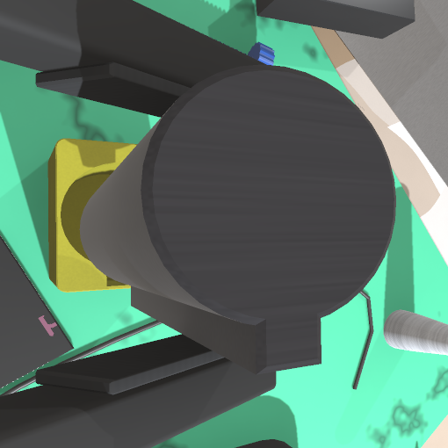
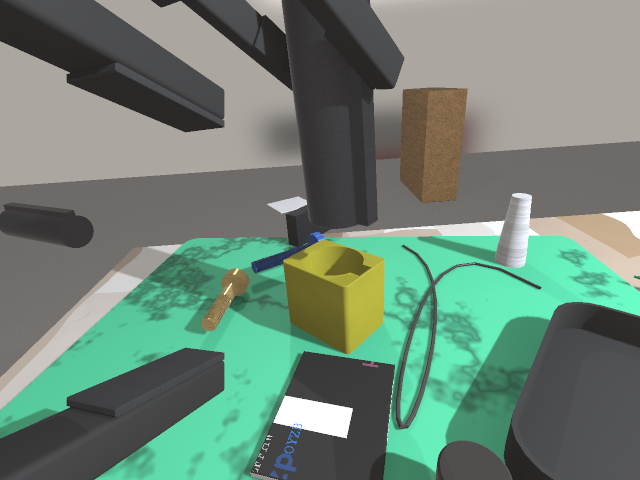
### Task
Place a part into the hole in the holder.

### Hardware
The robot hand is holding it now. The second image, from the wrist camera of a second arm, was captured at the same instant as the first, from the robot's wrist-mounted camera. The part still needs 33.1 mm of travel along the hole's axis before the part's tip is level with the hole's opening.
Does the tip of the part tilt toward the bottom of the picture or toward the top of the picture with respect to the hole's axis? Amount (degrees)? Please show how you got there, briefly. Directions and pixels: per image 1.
Tip at (146, 229)
50 mm back along its center line: (176, 222)
If it were straight, that would be at (182, 226)
The difference has a component of 4.4 px toward the top of the picture
At about 3.55 px/mm, that's 4.4 / 3.55 = 1.2 mm
Its rear end leans asin(1.2 / 50) = 1° that way, so its tip points toward the bottom of the picture
Final answer: Down, 1°
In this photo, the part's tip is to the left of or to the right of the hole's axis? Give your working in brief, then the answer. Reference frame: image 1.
Tip at (146, 229), hole at (125, 215)
Gap along the axis ≈ 33.1 mm
Pushed straight in, it lands at (130, 230)
Its miss has a component of 5.3 px right
Scale that way ≈ 2.79 px/mm
Offset = 5.3 / 2.79 = 1.9 mm
Final answer: Right
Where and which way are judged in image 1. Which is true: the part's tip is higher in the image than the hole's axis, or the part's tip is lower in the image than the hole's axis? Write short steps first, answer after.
Tip at (146, 229), hole at (125, 215)
Gap along the axis ≈ 33.1 mm
Pushed straight in, it lands at (130, 230)
Its miss has a component of 14.9 px toward the bottom of the picture
Scale that way ≈ 2.46 px/mm
Offset = 14.9 / 2.46 = 6.1 mm
Final answer: Lower
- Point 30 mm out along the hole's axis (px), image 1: (139, 212)
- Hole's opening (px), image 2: (333, 259)
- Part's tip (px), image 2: (339, 217)
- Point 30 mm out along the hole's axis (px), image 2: (330, 220)
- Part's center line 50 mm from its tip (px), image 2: (332, 139)
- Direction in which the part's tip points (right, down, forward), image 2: [0.10, 0.90, 0.42]
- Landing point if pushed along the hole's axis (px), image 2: (341, 261)
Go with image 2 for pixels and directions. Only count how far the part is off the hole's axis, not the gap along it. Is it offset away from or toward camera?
Toward
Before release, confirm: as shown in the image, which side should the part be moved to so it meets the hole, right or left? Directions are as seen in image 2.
Left
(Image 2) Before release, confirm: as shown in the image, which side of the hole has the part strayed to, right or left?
Right
